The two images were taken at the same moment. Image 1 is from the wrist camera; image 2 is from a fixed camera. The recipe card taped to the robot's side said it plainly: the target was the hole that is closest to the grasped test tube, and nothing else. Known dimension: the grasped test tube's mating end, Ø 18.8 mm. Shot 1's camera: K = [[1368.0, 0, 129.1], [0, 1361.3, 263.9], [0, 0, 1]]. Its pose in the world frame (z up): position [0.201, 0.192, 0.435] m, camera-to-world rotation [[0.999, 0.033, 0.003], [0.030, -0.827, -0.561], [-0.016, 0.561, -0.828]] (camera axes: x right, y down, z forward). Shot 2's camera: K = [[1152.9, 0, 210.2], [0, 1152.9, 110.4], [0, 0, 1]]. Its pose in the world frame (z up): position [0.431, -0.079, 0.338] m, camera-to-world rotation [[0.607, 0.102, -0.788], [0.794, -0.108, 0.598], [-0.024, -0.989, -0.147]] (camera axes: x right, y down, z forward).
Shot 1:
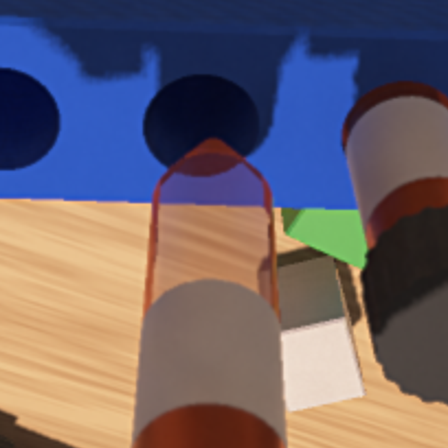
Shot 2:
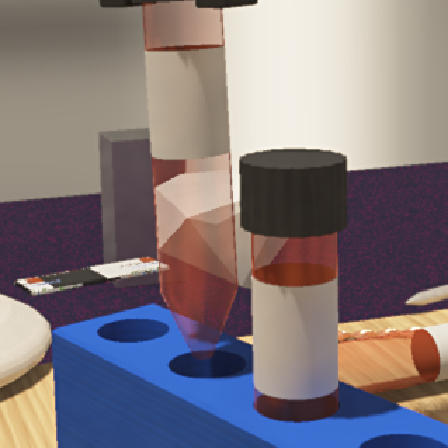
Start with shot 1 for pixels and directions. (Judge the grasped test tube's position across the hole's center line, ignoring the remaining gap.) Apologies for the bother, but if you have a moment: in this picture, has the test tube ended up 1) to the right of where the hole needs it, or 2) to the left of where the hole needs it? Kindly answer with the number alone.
1

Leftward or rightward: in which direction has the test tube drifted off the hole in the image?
Rightward

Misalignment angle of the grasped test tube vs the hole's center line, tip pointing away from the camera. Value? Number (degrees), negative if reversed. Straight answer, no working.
-0.3

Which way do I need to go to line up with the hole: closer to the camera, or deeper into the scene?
Closer to the camera.

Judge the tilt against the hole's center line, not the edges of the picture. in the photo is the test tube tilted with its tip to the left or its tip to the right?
right

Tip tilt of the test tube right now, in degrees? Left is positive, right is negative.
-2.4°

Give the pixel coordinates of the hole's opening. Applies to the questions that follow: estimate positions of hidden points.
(201, 126)

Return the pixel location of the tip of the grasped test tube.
(213, 151)

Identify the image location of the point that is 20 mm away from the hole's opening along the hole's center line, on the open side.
(204, 188)

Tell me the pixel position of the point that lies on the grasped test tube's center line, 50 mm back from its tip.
(210, 335)

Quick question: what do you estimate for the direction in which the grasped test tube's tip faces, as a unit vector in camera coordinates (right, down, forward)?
[0.06, -0.57, 0.82]

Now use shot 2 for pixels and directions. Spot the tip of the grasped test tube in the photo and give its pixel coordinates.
(203, 356)

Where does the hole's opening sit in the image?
(207, 363)

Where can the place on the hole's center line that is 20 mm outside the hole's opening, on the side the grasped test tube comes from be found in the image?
(205, 285)

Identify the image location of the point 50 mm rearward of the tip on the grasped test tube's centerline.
(191, 153)

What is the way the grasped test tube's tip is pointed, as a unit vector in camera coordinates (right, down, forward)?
[0.06, 0.99, 0.12]

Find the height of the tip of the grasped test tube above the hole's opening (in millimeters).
3.2 mm

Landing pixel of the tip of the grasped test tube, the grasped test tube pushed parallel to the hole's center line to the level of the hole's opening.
(203, 368)

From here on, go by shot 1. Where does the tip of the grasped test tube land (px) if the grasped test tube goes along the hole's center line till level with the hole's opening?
(212, 141)
